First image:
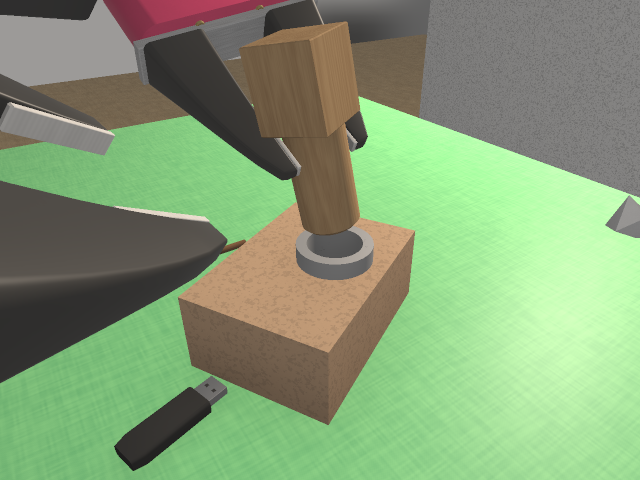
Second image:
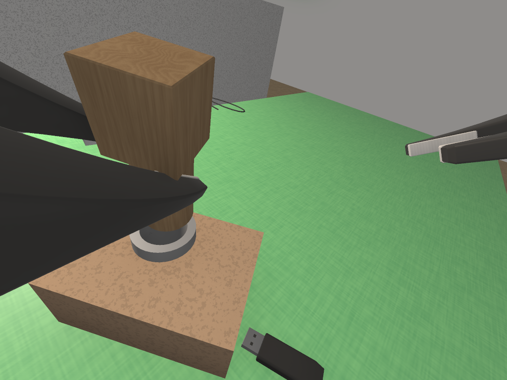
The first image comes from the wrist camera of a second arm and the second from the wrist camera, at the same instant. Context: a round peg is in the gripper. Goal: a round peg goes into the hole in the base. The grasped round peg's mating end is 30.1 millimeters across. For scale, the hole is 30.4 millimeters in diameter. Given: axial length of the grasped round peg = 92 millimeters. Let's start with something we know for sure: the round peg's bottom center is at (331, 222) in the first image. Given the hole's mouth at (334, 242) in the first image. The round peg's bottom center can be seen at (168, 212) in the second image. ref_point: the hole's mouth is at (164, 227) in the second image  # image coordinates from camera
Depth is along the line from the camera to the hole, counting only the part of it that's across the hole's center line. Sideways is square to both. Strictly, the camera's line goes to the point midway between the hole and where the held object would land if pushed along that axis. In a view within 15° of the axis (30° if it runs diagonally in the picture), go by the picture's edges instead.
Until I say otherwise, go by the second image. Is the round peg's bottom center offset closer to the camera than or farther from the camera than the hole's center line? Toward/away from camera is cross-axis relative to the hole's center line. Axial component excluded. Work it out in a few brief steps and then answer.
The second image: bottom at (168, 212), hole at (164, 227)
The first image: bottom at (331, 222), hole at (334, 242)
Let g be the gap along the axis, d the offset away from the second image's camera, and s the offset to the right in the second image
s ≈ 3.6 mm
In the second image it looks 8.5 mm out along the axis: 0.69 g + 0.72 d - 0.01 s = 8.5
In the first image it looks -1.7 mm across the axis (right is positive): 0.99 d + 0.12 s = -1.7
Solving: g = 14.6 mm, d = -2.2 mm
=> closer
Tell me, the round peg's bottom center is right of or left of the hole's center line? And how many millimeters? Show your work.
Bottom at (168, 212), hole at (164, 227)
Gap along the axis ≈ 14.7 mm
Pushed straight in, it lands at (170, 228)
Its miss has a component of 5.8 px right
Scale that way ≈ 1.59 px/mm
Offset = 5.8 / 1.59 = 3.6 mm
=> 3.6 mm right
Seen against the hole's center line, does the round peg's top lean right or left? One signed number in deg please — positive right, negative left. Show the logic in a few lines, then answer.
Bottom at (168, 212)
50 mm back along its center line: (161, 150)
If it were straight, that would be at (163, 140)
The difference has a component of 2.7 px left
At about 2.19 px/mm, that's 2.7 / 2.19 = 1.2 mm
Its top leans asin(1.2 / 50) = 1° that way, so its bottom points right
=> -1
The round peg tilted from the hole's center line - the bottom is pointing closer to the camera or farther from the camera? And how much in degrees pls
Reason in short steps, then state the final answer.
If it were straight, the round peg would be seen about 47° from end-on
It's seen about 37° from end-on
Its top leans 47 - 37 = 10° closer to the camera, so its bottom points farther from the camera
=> 10 degrees farther
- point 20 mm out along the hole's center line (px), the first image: (335, 209)
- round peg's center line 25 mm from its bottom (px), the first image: (322, 178)
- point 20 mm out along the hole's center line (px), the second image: (161, 204)
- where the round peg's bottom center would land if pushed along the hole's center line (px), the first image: (331, 246)
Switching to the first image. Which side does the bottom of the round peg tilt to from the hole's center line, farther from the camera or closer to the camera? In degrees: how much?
0 degrees
